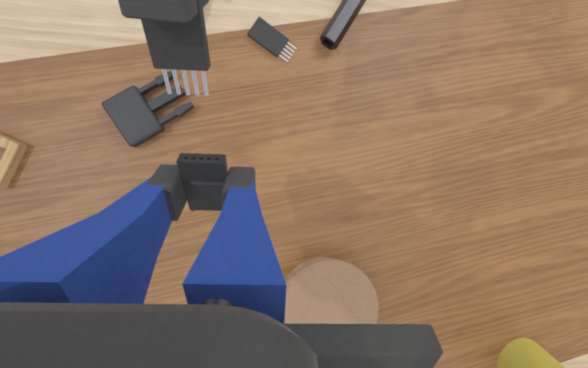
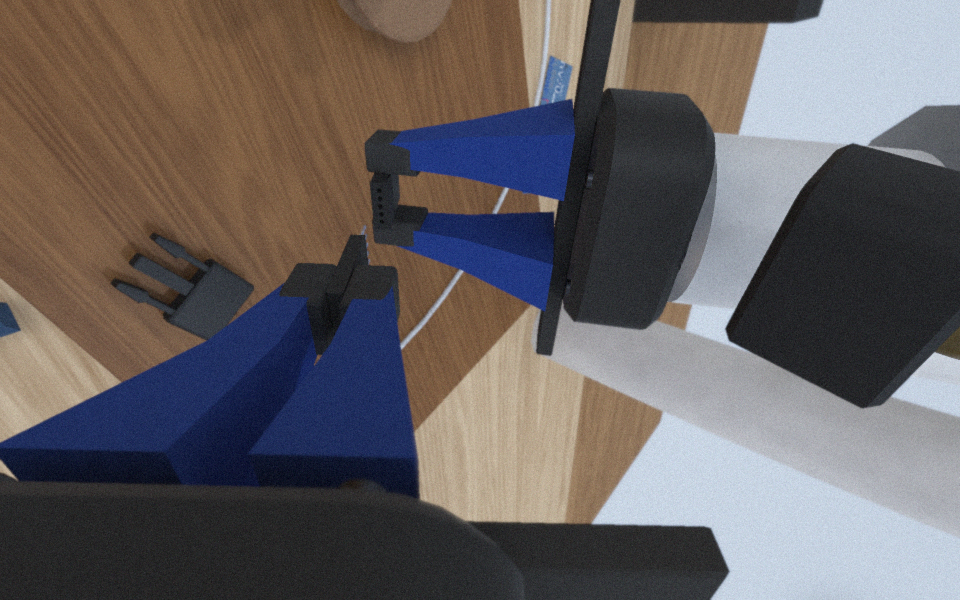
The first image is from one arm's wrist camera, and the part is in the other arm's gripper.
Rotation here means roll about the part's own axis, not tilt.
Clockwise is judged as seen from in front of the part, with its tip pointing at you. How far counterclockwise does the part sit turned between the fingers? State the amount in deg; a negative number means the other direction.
0
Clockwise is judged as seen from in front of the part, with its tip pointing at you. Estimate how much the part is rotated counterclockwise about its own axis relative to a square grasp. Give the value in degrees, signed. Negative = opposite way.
0
